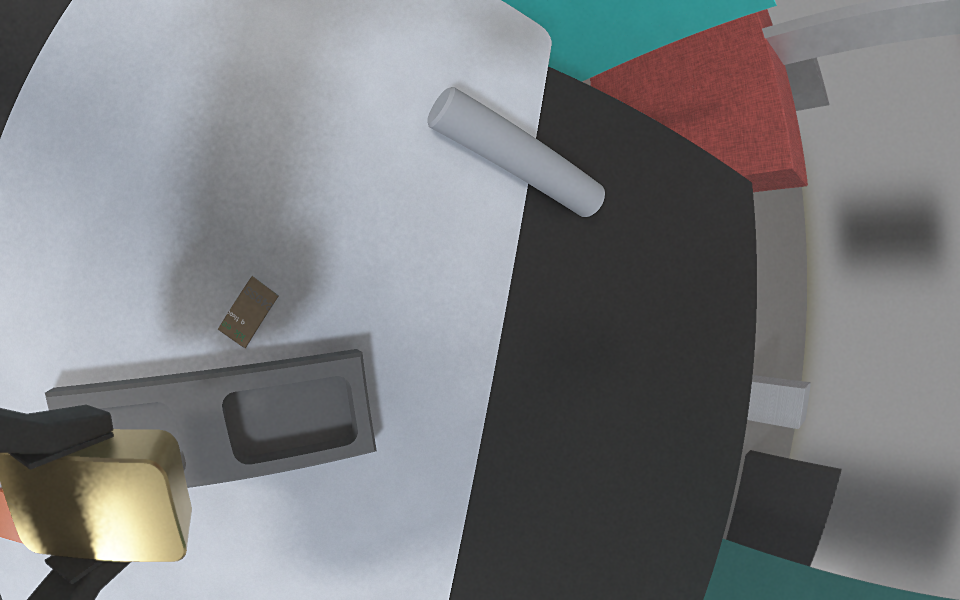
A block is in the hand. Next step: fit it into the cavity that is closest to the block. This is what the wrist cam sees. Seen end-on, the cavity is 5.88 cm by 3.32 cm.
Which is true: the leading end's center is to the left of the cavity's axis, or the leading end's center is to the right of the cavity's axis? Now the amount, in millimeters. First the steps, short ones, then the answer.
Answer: Leading end at (105, 475), cavity at (120, 445)
Gap along the axis ≈ 51.0 mm
Pushed straight in, it lands at (139, 424)
Its miss has a component of 23.2 px to the right
Scale that way ≈ 2.01 px/mm
Offset = 23.2 / 2.01 = 11.5 mm
Answer: Right, 11.5 mm
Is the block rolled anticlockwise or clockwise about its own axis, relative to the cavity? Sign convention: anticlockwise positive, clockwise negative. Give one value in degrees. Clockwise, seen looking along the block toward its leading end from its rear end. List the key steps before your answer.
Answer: Across its leading end, its midline runs from (37, 470) to (183, 476)
Matched to the cavity, that would run from (40, 479) to (180, 467)
So it's rolled about 6° clockwise
Answer: -6
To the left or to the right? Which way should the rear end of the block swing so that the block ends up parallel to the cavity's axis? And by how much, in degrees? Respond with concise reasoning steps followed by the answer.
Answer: Leading end at (105, 475)
20 mm back along its center line: (87, 506)
If it were straight, that would be at (87, 506)
The difference has a component of 0.0 px to the right
At about 2.95 px/mm, that's 0.0 / 2.95 = 0.0 mm
Its rear end leans asin(0.0 / 20) = 0° that way
Answer: 0°
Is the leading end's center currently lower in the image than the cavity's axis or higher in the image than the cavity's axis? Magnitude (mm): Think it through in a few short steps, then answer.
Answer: Leading end at (105, 475), cavity at (120, 445)
Gap along the axis ≈ 51.0 mm
Pushed straight in, it lands at (139, 424)
Its miss has a component of 20.6 px toward the top of the picture
Scale that way ≈ 2.31 px/mm
Offset = 20.6 / 2.31 = 8.9 mm
Answer: Higher, 8.9 mm
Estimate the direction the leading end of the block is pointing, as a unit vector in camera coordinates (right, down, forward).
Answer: [-0.56, -0.02, 0.83]
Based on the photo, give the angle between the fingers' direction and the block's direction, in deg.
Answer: 33°
